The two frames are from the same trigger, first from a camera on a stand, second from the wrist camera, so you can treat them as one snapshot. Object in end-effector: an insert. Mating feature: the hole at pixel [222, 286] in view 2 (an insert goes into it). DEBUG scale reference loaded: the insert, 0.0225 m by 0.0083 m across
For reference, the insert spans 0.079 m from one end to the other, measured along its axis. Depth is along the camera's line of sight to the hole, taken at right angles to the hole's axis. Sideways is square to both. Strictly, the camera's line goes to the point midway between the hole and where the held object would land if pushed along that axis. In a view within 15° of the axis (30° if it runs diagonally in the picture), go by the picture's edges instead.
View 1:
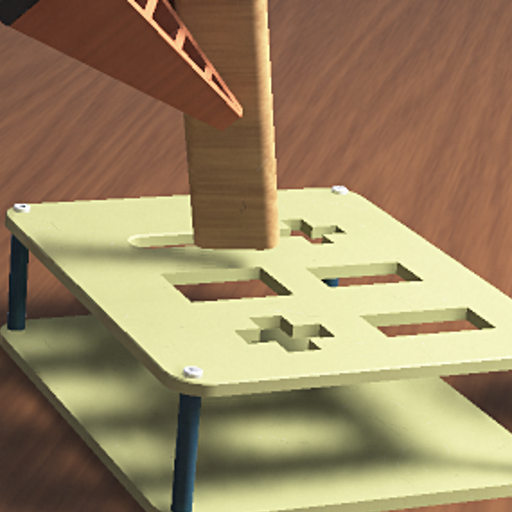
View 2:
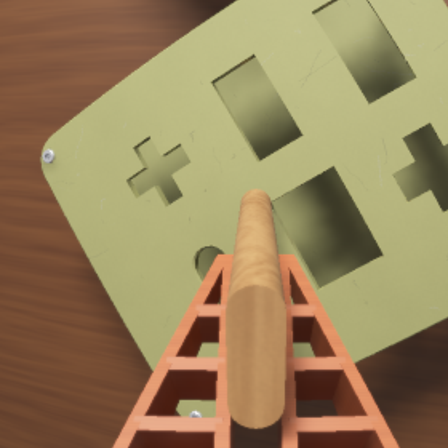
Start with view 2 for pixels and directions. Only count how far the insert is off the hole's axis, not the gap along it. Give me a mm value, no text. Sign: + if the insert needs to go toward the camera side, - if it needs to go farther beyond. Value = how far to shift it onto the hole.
-19.0
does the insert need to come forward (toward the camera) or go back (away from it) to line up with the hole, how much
back, 19.0 mm
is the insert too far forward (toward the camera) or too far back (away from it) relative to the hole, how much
too far forward, 19.0 mm
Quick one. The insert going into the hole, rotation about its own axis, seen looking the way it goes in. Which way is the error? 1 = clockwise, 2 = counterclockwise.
1
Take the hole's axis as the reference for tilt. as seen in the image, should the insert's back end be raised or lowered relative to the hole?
it should be raised.
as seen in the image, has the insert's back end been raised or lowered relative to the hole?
it's been lowered.
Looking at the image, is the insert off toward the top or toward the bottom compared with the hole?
It's off toward the top of the image.
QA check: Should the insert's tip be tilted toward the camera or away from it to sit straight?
The tip should be tilted 9° toward the camera.
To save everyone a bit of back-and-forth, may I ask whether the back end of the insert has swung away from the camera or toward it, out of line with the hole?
Toward
